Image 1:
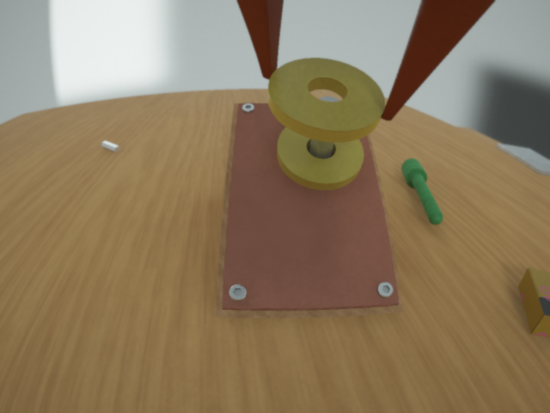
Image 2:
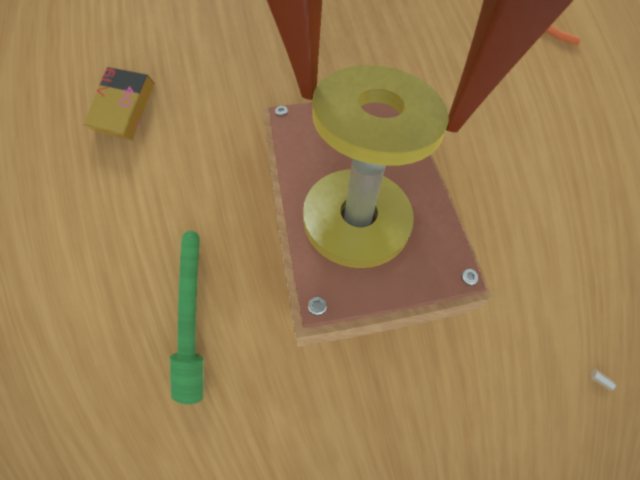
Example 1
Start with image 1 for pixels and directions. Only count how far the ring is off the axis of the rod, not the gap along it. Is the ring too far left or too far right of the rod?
left

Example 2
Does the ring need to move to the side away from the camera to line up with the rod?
Yes

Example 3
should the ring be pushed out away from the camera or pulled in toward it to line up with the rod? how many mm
pushed out away from the camera, 10.0 mm

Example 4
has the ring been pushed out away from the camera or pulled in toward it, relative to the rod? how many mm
pulled in toward the camera, 10.0 mm
